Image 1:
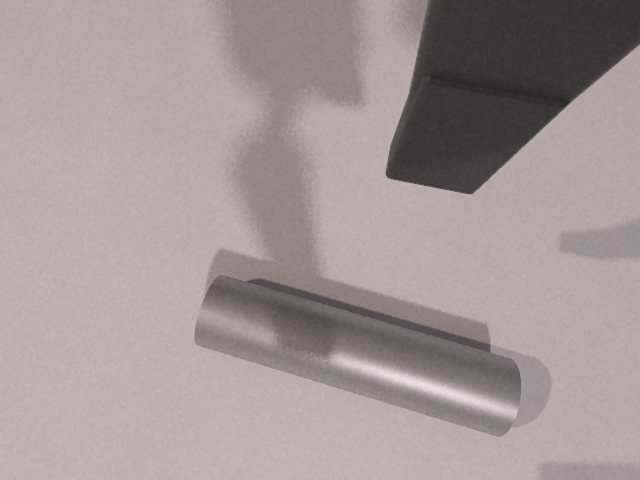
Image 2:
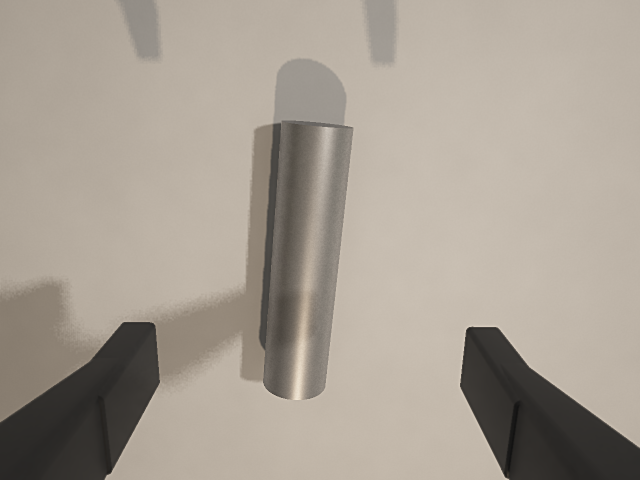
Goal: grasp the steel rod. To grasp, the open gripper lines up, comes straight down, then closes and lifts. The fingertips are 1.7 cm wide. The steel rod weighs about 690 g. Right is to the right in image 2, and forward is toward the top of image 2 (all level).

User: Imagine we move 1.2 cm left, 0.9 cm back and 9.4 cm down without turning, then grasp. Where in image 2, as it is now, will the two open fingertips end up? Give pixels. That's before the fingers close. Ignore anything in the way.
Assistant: (194, 271) and (378, 274)

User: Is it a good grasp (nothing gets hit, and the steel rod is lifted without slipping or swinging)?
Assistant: Yes.
